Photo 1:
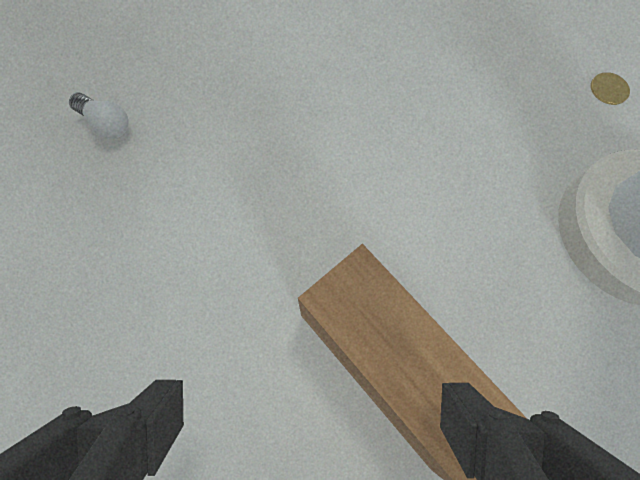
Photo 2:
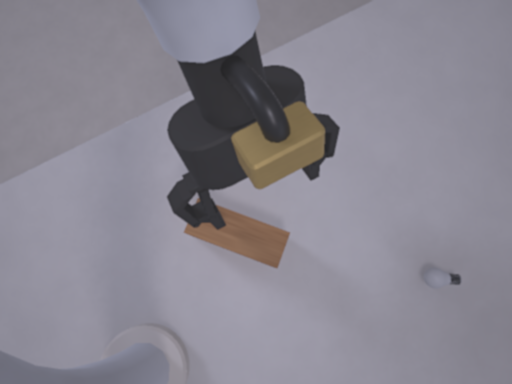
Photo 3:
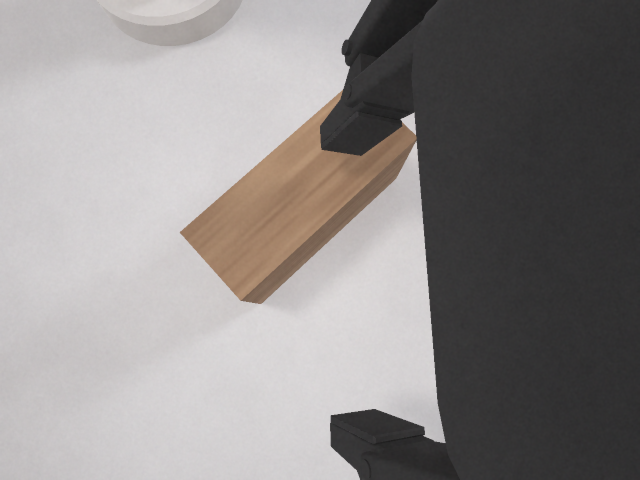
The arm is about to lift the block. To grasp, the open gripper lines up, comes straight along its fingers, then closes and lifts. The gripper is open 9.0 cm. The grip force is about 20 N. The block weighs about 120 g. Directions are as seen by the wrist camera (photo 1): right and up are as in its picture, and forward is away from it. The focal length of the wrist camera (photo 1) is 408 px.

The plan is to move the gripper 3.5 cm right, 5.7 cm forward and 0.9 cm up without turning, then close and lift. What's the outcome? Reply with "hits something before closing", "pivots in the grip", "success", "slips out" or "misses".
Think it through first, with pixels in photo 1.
Open fingertips: (294, 337) and (477, 340)
Their height above the table: 1.9 cm
Way in: clear.
The fingers overlap it by 4.1 cm from their tips.
Width at the pads: 7.5 cm
Once gripped, the pads press on it head-on.
Weight: about 120 g
Center of mass: (398, 362)
The pads can hold that.
Answer: success
